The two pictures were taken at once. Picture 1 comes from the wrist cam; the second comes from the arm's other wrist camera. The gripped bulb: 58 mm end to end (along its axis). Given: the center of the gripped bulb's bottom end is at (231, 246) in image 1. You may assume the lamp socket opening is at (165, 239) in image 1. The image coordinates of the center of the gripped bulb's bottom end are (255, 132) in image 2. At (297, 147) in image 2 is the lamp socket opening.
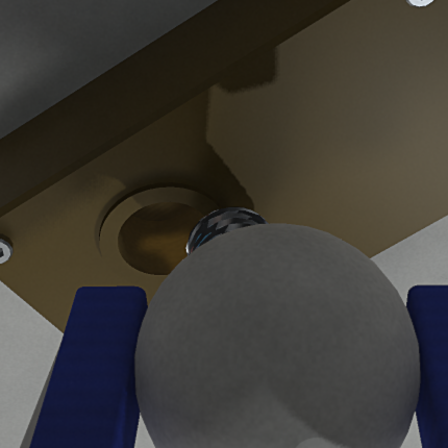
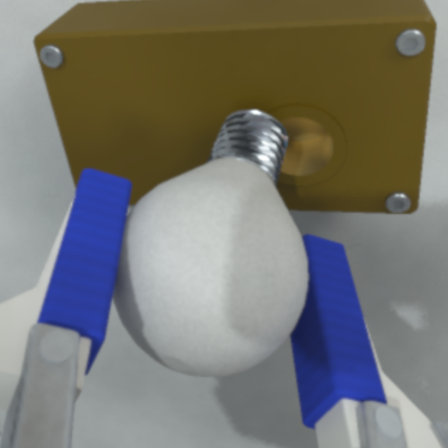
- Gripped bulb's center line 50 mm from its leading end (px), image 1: (295, 412)
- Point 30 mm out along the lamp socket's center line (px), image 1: (181, 363)
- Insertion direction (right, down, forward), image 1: [-0.19, -0.55, 0.81]
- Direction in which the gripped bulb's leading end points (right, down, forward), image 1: [-0.20, -0.31, 0.93]
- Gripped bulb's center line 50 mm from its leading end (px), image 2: (191, 319)
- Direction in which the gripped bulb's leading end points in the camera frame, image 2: [0.31, -0.67, 0.67]
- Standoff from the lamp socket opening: 3.5 mm
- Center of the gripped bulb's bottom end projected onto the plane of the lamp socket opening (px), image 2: (257, 125)
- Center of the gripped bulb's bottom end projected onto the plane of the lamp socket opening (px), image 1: (228, 234)
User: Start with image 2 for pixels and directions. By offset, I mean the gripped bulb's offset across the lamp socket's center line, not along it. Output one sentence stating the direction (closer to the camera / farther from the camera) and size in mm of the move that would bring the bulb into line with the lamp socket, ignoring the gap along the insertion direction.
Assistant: Move it 4.7 mm farther from the camera.
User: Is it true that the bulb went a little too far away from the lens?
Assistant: No
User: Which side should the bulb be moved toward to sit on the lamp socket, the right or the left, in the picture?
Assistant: right
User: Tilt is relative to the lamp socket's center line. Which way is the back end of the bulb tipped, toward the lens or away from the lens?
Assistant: Away from the lens
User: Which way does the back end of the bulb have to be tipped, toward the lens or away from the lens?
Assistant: Toward the lens
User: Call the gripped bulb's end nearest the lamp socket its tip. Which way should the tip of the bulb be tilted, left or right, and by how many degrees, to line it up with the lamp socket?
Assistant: Left, 6 degrees
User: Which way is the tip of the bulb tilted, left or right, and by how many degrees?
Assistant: Right, 6 degrees
